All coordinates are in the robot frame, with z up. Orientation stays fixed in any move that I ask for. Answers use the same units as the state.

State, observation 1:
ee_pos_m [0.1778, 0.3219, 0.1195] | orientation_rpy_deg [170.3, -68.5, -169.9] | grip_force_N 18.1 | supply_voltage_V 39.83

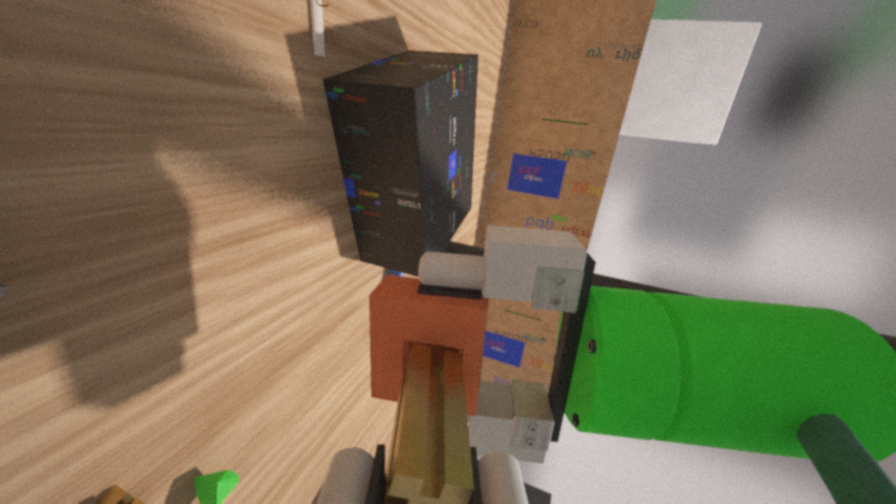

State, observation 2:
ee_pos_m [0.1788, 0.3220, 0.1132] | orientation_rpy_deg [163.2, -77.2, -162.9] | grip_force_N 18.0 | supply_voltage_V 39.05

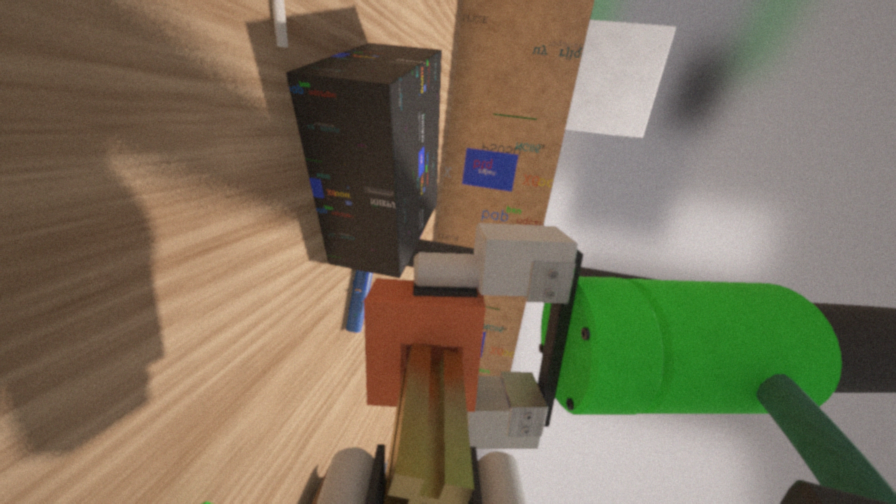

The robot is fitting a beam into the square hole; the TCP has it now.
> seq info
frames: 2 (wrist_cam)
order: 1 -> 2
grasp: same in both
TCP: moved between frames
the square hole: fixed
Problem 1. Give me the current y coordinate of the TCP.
0.3220 m
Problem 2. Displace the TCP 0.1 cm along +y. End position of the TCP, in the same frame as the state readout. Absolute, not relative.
[0.1788, 0.3230, 0.1132]
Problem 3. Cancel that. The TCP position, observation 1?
[0.1778, 0.3219, 0.1195]
